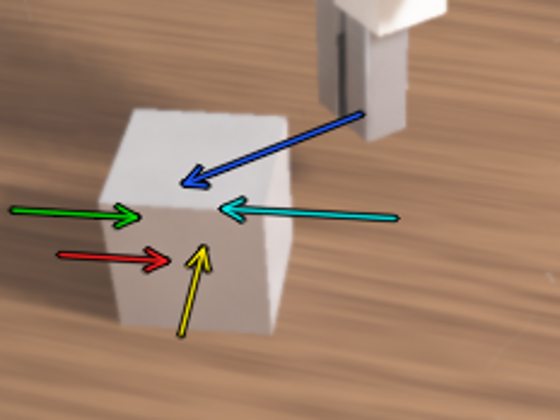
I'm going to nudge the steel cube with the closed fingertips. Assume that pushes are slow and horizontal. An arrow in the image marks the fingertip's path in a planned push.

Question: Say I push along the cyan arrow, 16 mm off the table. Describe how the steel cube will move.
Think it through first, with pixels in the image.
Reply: The push goes from (395, 218) to (223, 208).
In the image, it goes mostly left.
The center of mass is at (203, 221). Projected to the push's height, it's at (205, 239).
The push's line passes above the center of mass.
Pushing left, above the center of mass, turns it counterclockwise.
Answer: It slides, and turns counterclockwise by about 45° (seen from above).
